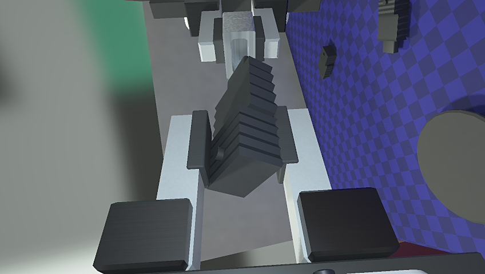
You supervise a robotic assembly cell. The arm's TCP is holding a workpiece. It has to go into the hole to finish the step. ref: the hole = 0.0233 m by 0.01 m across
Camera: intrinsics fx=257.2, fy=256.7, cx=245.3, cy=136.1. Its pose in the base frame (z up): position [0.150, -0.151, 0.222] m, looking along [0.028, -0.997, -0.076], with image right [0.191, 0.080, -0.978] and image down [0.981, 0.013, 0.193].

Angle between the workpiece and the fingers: 2 degrees
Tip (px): (241, 71)
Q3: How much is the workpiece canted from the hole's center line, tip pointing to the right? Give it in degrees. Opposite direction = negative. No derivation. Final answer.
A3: 2
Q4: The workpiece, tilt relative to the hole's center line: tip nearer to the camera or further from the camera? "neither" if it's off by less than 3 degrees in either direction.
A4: neither
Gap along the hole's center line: 22 mm
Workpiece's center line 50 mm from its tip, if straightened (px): (246, 148)
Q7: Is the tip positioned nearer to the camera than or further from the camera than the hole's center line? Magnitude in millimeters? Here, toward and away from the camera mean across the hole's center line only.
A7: Nearer, 5 mm
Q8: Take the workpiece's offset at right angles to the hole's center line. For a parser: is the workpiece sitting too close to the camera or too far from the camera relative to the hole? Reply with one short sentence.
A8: It is too close to the camera.
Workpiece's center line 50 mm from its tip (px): (241, 149)
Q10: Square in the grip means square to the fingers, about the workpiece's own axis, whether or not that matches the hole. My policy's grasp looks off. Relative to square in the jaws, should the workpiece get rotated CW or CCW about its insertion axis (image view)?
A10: CCW
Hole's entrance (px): (240, 56)
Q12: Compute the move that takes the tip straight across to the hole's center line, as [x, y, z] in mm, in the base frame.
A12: [3.5, -4.1, 0.3]
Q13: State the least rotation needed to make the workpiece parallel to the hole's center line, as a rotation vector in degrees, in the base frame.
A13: [-2, 2, 1]
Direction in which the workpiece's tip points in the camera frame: [-0.01, -0.78, 0.63]
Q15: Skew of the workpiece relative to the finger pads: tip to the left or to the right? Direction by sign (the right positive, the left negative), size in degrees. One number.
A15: 2
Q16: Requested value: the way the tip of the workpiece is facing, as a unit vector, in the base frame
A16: [-0.75, -0.64, -0.18]
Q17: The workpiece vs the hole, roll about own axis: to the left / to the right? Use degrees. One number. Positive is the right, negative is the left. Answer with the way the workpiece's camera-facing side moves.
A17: 31
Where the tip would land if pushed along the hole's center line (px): (239, 48)
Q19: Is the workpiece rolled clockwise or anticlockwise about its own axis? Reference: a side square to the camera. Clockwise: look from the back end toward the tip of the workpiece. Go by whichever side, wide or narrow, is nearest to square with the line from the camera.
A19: Clockwise
